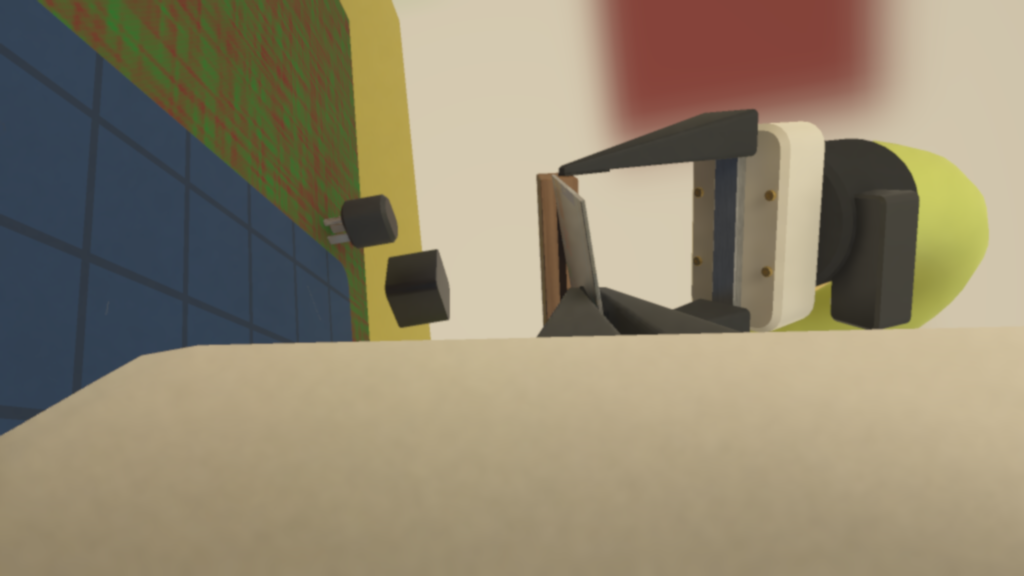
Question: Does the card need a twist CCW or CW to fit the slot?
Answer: It needs an 8° twist CW.
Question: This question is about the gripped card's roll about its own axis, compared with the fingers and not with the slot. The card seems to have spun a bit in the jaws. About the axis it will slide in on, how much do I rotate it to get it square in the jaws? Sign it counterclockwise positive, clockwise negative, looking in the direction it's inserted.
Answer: -9°
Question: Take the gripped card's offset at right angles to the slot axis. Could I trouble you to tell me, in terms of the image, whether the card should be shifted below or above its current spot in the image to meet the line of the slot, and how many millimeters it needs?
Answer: Below, 8 mm
